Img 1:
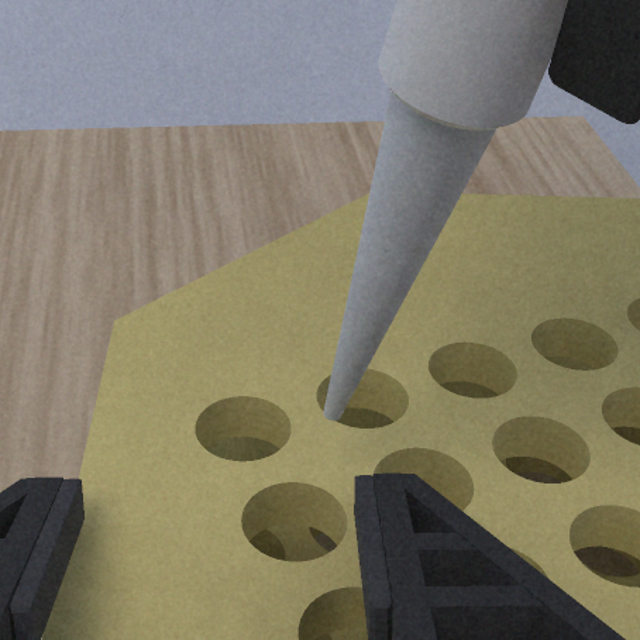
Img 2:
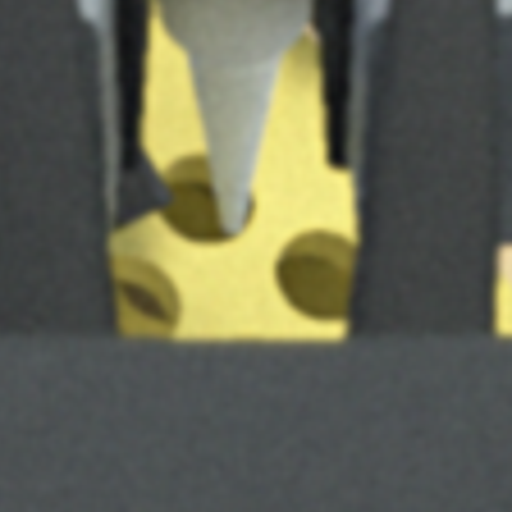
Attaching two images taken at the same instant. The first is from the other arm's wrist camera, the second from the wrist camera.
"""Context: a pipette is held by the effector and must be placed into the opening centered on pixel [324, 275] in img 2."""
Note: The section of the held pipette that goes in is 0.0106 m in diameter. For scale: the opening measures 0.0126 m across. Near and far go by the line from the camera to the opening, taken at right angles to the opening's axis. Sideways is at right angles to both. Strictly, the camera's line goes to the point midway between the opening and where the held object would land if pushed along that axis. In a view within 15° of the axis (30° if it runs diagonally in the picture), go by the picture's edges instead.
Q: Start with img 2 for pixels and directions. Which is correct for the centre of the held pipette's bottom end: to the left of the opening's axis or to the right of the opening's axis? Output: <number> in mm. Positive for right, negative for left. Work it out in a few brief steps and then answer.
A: Lower end at x=232, y=226, opening at x=324, y=275
Gap along the axis ≈ 10.3 mm
Pushed straight in, it lands at x=213, y=262
Its miss has a component of 101.8 px left
Scale that way ≈ 8.28 px/mm
Offset = 101.8 / 8.28 = 12.3 mm
So: -12.3
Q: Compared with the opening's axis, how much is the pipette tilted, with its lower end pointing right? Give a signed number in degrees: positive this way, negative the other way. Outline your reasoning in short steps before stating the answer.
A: Lower end at x=232, y=226
30 mm back along its center line: x=233, y=94
If it were straight, that would be at x=301, y=99
The difference has a component of 59.8 px left
At about 10.04 px/mm, that's 59.8 / 10.04 = 6.0 mm
Its back end leans asin(6.0 / 30) = 12° that way, so its lower end points right
So: +12
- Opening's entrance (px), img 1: x=243, y=427
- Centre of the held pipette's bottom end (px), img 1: x=332, y=414
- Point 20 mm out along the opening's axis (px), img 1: x=244, y=303
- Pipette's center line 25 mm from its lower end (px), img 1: x=388, y=259
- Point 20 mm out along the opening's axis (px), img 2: x=373, y=204
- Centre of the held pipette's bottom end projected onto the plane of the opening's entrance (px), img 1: x=327, y=476
